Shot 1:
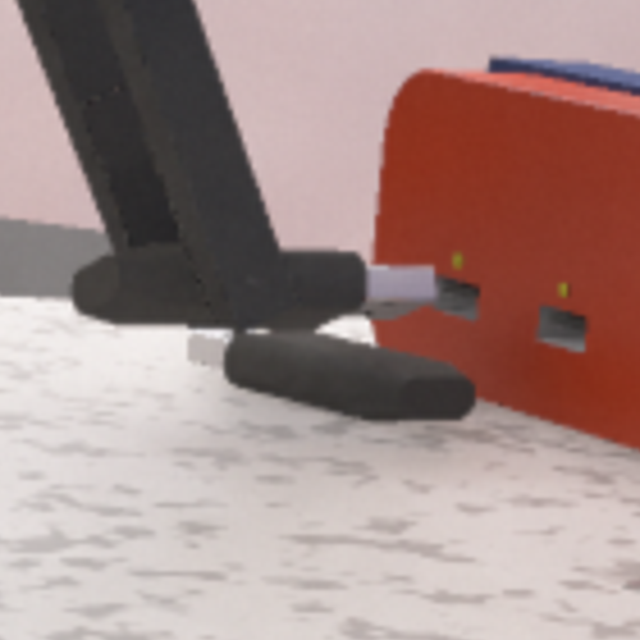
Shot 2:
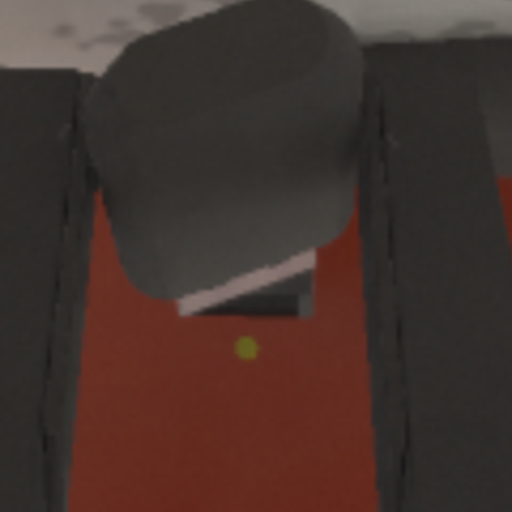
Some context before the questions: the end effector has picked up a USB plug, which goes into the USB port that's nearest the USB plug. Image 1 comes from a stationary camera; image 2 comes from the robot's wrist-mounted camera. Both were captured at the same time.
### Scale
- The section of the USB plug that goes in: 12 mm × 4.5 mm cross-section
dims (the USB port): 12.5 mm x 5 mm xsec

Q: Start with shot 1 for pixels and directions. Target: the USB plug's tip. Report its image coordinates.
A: (414, 293)
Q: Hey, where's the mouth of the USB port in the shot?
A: (562, 328)
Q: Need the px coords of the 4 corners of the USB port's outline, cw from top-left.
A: (540, 303), (588, 316), (584, 353), (536, 339)
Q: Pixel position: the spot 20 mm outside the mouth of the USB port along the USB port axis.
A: (434, 324)
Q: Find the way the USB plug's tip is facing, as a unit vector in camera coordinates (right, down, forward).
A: [0.86, 0.04, 0.50]
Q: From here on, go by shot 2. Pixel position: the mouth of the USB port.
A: (247, 288)
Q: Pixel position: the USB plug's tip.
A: (240, 264)
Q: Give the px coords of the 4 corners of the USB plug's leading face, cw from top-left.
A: (163, 263), (297, 213), (317, 266), (180, 317)
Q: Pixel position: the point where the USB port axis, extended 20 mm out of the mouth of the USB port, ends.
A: (241, 226)
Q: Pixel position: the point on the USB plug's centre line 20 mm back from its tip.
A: (233, 190)
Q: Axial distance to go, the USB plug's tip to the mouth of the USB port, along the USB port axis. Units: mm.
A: 23.6 mm
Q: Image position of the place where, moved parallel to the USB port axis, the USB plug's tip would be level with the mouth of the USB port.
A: (246, 334)
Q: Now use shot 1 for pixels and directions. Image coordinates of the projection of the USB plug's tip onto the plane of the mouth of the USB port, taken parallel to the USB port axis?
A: (565, 298)
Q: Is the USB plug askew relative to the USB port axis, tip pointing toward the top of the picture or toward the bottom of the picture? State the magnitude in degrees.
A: 0.0°
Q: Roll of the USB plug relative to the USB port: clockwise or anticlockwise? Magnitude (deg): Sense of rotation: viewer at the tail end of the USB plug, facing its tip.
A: 21.0° anticlockwise
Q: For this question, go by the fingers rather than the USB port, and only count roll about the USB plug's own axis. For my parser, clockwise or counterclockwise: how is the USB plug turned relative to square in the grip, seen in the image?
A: counterclockwise
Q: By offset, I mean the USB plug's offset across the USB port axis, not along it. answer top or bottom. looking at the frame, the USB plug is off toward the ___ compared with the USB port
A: top
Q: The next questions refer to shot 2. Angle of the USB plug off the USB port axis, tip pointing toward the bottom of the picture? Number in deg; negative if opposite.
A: 0.0
